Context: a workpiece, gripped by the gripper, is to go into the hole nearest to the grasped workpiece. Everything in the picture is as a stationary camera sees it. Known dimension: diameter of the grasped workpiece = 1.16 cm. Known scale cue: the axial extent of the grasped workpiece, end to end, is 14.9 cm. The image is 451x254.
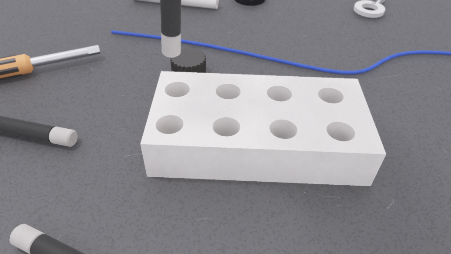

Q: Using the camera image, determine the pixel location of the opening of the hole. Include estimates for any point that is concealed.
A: (177, 89)
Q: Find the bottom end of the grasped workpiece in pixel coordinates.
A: (171, 53)
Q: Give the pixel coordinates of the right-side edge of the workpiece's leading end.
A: (179, 53)
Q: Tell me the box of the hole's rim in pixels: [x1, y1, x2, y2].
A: [164, 81, 189, 97]
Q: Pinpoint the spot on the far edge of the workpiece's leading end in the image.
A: (170, 48)
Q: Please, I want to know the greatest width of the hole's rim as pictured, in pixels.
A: 25 px
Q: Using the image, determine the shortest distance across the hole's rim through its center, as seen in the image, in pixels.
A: 15 px
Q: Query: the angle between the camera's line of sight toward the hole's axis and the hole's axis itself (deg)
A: 52 degrees
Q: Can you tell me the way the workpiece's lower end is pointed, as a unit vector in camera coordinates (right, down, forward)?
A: [-0.10, 0.71, 0.70]
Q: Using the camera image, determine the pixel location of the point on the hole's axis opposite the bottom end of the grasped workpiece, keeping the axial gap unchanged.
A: (173, 51)
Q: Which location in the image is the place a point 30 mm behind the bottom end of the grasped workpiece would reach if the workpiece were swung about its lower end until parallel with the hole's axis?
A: (166, 7)
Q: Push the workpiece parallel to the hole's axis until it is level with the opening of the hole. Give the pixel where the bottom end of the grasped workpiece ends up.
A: (174, 90)
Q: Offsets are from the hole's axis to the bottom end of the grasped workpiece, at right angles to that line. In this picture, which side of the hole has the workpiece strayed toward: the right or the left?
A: It has strayed toward the left.
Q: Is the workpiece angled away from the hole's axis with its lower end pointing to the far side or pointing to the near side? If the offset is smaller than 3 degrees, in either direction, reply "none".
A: none
